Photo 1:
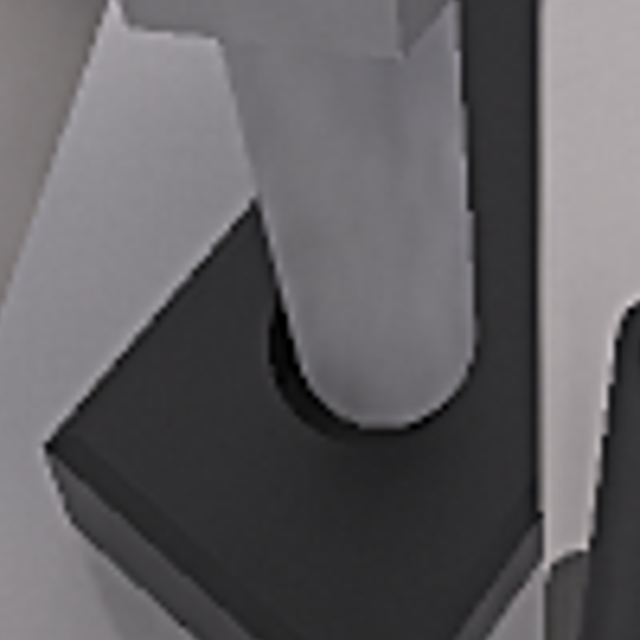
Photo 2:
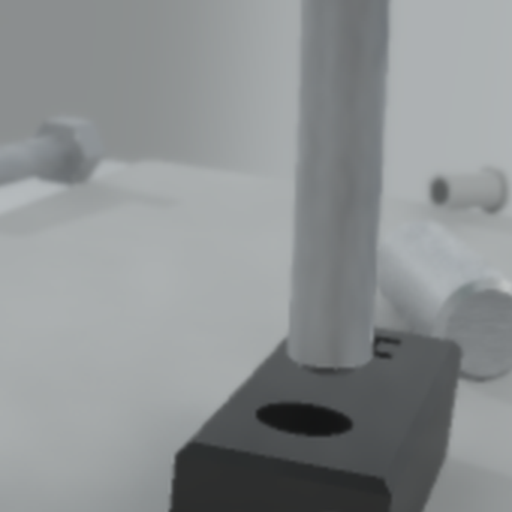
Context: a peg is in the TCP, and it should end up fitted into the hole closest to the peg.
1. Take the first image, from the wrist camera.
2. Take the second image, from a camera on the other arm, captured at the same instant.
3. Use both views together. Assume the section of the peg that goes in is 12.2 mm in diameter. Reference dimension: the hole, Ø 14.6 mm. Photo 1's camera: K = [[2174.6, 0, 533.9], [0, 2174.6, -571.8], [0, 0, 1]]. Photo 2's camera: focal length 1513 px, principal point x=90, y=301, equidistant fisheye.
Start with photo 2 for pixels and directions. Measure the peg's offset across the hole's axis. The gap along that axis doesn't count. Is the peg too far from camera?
No

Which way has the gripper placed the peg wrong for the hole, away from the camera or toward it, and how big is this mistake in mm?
Toward the camera, 2.2 mm.

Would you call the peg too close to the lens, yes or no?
Yes

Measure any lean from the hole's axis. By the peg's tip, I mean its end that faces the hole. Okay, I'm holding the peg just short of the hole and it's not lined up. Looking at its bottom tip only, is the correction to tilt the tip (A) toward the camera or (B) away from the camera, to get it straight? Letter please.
A

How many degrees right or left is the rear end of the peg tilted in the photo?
3° left.

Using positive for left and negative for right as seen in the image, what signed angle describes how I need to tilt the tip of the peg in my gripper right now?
3°

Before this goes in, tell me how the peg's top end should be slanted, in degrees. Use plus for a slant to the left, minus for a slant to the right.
-3°

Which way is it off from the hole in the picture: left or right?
Right

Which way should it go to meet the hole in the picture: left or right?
Left
